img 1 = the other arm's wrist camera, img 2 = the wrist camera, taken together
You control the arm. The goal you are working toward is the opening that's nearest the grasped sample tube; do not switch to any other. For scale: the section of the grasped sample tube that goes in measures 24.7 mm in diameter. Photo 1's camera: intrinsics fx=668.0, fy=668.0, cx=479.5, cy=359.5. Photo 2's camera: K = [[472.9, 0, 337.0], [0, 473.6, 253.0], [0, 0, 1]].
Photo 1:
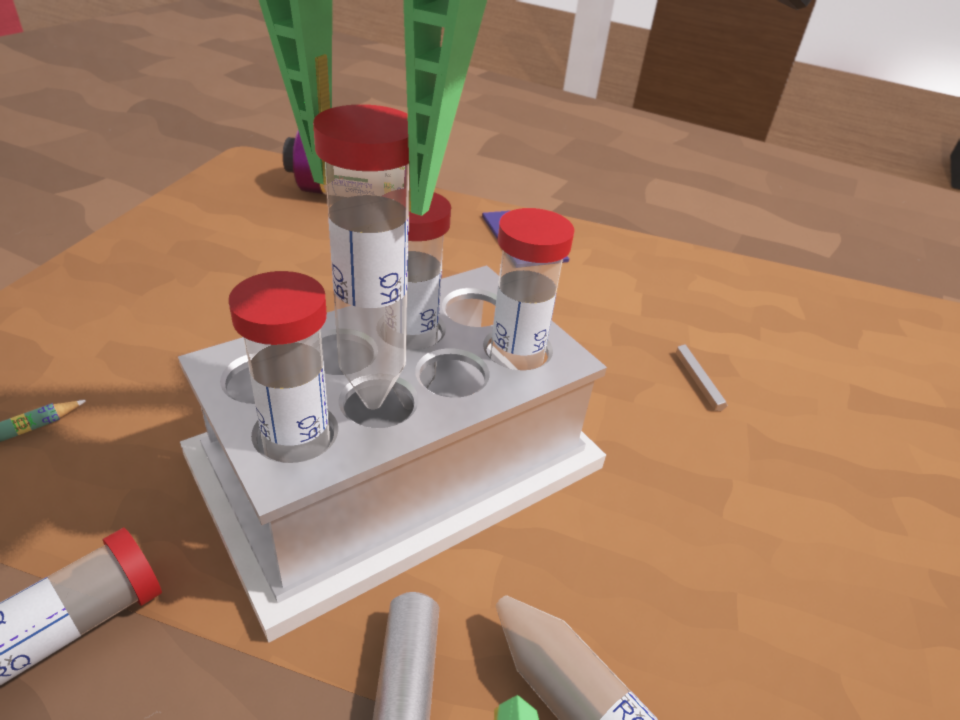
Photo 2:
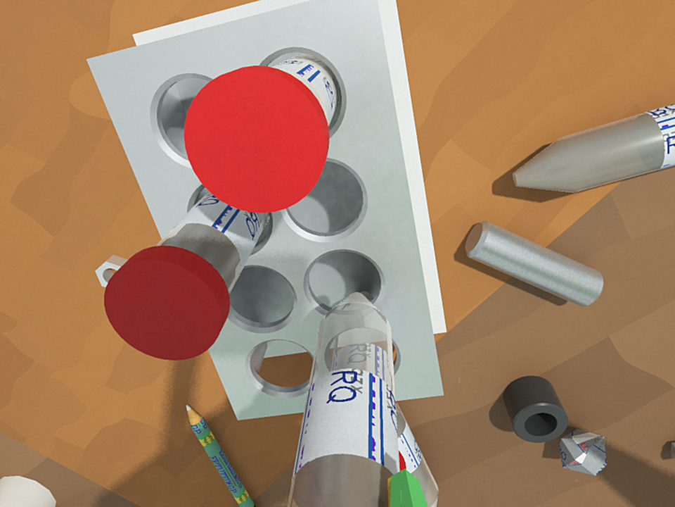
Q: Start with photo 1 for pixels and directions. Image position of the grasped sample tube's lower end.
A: (373, 403)

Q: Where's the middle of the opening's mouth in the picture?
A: (378, 399)

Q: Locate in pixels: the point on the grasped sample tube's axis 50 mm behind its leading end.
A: (370, 298)

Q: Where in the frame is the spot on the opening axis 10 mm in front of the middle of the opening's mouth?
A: (378, 381)

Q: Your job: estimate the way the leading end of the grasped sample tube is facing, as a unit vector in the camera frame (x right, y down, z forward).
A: [-0.08, 0.76, 0.64]

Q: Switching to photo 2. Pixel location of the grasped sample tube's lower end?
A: (356, 299)

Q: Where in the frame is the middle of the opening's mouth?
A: (344, 286)

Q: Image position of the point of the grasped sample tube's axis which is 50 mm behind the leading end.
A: (351, 391)

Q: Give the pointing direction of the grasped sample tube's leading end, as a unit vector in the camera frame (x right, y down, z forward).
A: [0.07, -0.44, 0.90]

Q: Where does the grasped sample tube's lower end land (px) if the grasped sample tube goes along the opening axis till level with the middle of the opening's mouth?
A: (357, 294)

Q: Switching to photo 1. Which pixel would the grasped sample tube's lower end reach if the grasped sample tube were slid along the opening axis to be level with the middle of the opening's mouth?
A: (373, 409)

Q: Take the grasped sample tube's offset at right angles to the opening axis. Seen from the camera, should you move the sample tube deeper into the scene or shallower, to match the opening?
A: Deeper

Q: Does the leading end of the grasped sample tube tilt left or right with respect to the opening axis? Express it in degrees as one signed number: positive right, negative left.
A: 0
